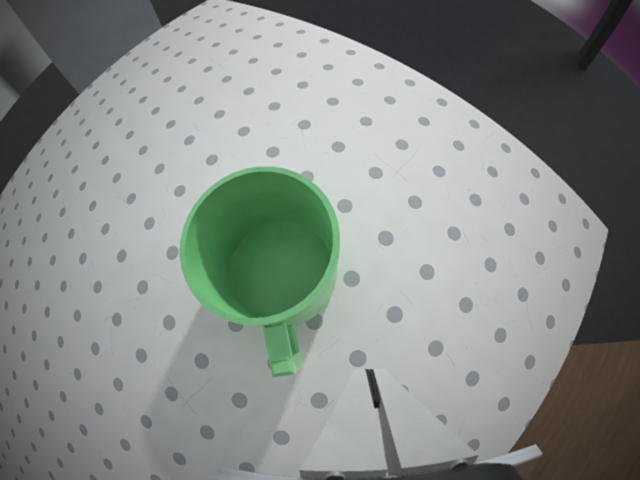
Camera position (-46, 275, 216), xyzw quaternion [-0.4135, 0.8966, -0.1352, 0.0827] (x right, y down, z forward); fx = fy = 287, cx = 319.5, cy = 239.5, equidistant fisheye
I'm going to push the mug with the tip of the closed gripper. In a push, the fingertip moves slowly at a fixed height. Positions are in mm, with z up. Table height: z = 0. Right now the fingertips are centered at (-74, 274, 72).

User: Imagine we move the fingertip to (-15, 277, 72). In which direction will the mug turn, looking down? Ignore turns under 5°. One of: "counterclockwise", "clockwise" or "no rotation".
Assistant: no rotation

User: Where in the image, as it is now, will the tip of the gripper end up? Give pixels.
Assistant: (287, 286)

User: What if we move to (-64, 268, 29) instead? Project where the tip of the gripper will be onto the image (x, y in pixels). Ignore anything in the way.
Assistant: (357, 345)

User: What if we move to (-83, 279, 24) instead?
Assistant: (362, 376)
